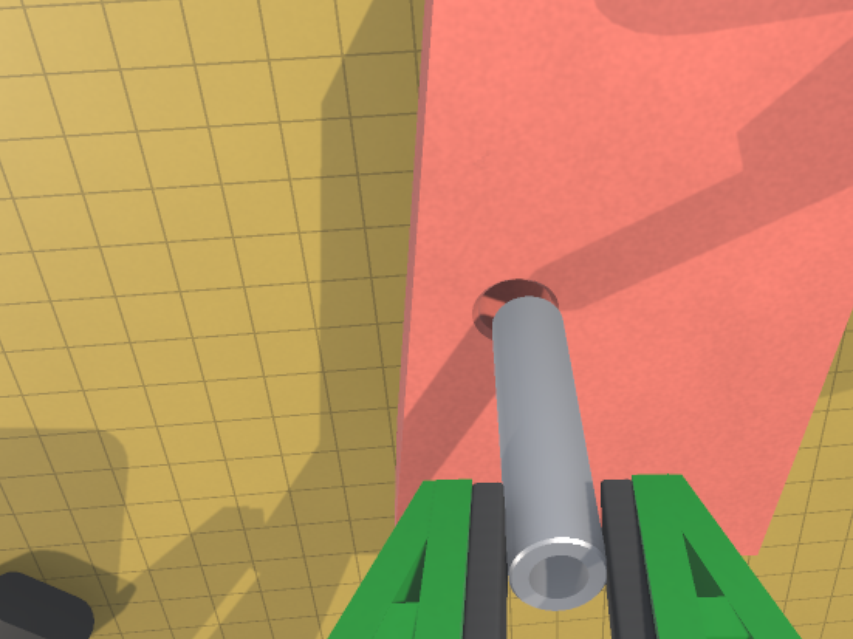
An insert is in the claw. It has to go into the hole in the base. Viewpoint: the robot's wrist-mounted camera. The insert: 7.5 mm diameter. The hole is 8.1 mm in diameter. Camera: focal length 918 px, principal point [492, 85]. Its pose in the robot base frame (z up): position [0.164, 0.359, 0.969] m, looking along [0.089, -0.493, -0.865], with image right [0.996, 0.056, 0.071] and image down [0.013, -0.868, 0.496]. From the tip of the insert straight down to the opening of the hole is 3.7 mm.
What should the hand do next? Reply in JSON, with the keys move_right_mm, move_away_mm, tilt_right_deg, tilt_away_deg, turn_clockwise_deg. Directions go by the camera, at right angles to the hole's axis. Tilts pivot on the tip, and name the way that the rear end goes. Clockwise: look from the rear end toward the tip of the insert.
{"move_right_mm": -1.1, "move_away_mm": 1.3, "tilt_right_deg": 1, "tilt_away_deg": 8, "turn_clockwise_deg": 0}
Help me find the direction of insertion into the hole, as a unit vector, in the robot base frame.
[0.00, 0.00, -1.00]
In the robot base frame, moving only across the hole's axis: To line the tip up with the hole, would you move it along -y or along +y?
-y
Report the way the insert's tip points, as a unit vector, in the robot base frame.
[0.04, -0.13, -0.99]
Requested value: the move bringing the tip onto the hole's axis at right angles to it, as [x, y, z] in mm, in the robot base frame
[-0.8, -1.5, 0.0]
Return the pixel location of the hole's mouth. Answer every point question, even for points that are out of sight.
[515, 312]
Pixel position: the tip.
[527, 326]
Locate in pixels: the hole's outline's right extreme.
[552, 306]
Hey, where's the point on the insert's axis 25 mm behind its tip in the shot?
[552, 523]
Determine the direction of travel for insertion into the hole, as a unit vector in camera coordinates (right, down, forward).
[-0.07, -0.50, 0.87]
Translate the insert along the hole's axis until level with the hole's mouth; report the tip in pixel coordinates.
[524, 301]
